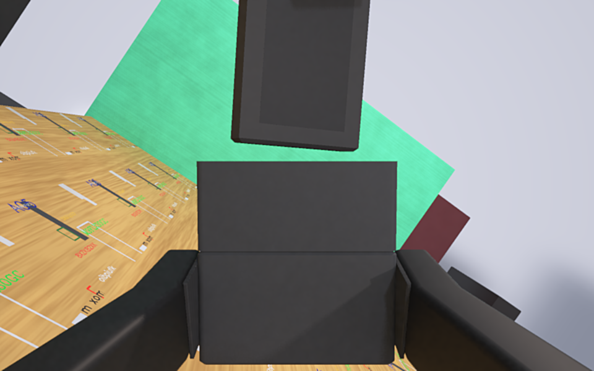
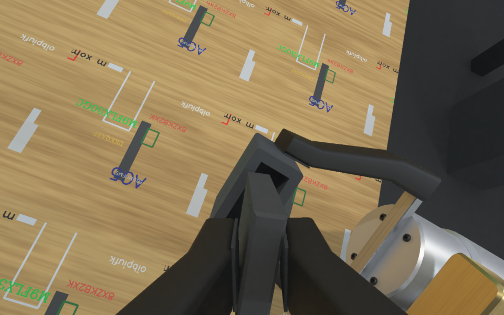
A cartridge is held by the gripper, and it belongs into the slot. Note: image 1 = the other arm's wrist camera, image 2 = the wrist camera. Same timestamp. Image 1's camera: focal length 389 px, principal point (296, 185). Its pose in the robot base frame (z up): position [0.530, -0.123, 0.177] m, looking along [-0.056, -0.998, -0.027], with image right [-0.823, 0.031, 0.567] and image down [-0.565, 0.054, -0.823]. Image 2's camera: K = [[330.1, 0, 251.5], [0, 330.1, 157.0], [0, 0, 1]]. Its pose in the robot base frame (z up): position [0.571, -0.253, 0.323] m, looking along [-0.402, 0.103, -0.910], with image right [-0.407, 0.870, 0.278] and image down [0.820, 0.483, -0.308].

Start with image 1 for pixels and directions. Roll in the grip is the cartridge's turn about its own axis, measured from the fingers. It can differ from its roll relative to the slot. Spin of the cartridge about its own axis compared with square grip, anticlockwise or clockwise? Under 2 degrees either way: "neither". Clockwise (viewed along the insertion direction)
clockwise
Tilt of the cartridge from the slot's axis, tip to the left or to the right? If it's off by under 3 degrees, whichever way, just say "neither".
left
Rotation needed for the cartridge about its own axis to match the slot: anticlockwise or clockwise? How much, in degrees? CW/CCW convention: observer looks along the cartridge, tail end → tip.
clockwise, 22 degrees
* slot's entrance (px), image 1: (297, 161)
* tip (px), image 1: (295, 147)
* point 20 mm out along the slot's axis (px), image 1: (297, 86)
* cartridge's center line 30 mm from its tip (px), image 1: (303, 33)
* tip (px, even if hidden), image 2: (252, 208)
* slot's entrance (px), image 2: (253, 205)
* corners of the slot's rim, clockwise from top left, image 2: (261, 161), (289, 178), (245, 246), (217, 230)
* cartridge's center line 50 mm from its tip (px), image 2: (259, 261)
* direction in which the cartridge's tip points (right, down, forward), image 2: [-0.04, -0.16, 0.99]
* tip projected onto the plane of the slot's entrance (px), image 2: (252, 205)
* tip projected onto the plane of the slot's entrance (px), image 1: (295, 161)
